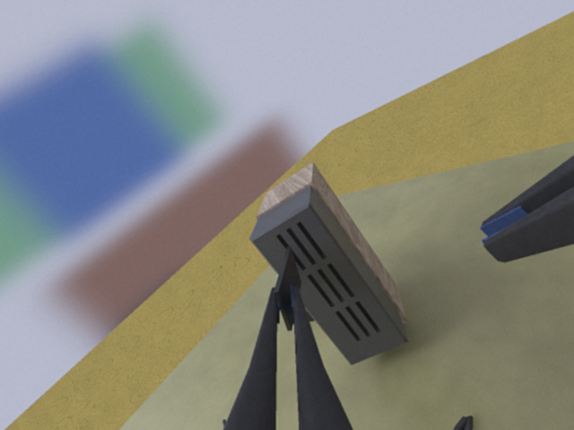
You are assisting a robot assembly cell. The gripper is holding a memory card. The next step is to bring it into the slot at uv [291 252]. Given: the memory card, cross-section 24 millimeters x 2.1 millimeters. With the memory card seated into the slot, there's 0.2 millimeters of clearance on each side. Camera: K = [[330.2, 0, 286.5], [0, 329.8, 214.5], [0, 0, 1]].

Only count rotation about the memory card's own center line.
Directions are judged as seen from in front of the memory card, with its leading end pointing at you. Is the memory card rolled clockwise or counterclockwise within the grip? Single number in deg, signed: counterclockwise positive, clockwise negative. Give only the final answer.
-14
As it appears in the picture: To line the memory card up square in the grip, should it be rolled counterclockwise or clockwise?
Clockwise
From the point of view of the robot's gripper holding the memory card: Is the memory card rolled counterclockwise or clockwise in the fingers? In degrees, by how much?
Counterclockwise, 14°
